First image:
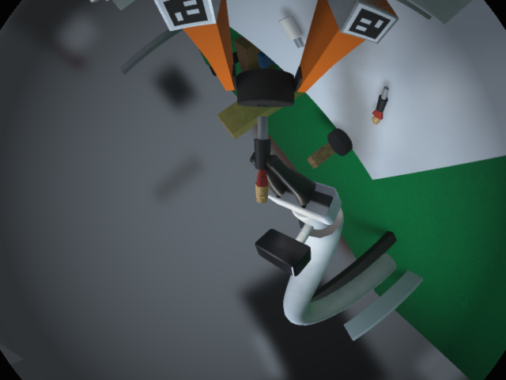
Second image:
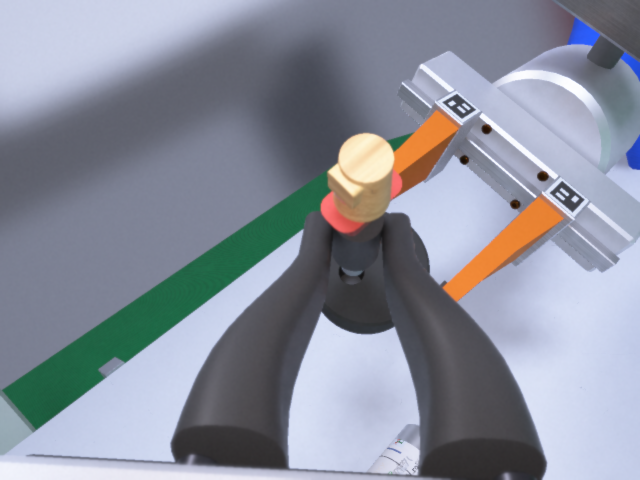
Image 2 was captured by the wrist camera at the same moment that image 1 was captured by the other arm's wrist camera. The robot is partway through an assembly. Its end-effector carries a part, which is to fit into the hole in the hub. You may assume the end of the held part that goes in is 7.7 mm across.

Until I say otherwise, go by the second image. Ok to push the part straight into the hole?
Yes. It's lined up and straight, so guide it straight in.
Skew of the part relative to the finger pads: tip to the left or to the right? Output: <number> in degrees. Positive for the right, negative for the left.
-2
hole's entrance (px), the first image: (262, 105)
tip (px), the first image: (262, 116)
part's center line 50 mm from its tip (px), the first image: (262, 177)
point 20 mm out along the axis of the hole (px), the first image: (262, 130)
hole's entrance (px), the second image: (351, 271)
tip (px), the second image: (353, 264)
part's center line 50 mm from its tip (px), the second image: (360, 204)
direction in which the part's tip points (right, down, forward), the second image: [0.03, 0.30, 0.95]
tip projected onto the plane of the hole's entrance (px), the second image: (352, 271)
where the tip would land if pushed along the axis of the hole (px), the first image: (262, 105)
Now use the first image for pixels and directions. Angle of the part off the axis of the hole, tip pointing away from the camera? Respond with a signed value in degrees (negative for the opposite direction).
0
